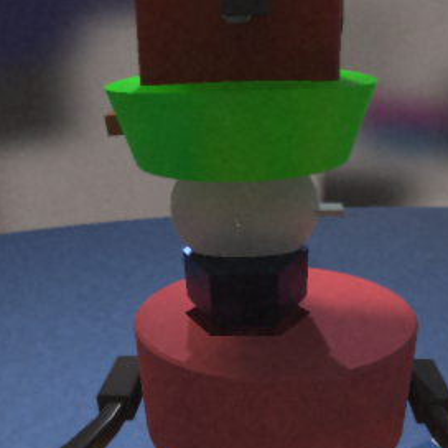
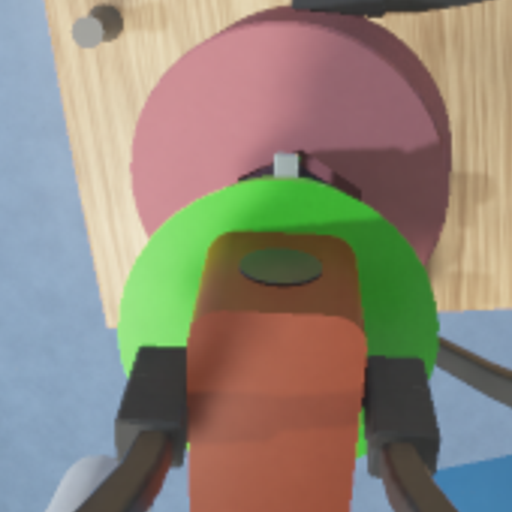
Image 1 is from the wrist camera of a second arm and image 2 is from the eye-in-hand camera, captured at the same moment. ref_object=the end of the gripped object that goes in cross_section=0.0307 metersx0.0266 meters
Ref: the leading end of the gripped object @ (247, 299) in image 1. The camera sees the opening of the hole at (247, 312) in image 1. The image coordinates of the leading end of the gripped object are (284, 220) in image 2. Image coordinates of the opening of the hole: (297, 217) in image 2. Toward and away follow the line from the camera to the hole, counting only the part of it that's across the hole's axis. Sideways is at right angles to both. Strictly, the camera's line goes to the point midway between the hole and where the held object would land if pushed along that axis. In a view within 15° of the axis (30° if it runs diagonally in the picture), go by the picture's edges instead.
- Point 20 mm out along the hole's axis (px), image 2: (280, 250)
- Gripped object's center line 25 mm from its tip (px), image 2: (281, 266)
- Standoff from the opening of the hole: 3 mm
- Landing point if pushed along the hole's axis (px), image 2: (286, 216)
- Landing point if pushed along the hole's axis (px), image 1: (247, 308)
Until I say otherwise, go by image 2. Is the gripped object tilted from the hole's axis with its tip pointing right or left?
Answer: Left
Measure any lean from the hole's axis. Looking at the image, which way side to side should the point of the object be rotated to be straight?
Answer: Right
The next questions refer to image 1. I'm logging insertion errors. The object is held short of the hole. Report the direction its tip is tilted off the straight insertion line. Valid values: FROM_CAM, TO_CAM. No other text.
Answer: FROM_CAM
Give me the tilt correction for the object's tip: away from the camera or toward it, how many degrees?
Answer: Toward the camera, 10°
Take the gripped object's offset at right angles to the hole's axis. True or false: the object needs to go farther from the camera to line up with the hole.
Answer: False
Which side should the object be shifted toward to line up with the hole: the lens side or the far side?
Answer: the lens side
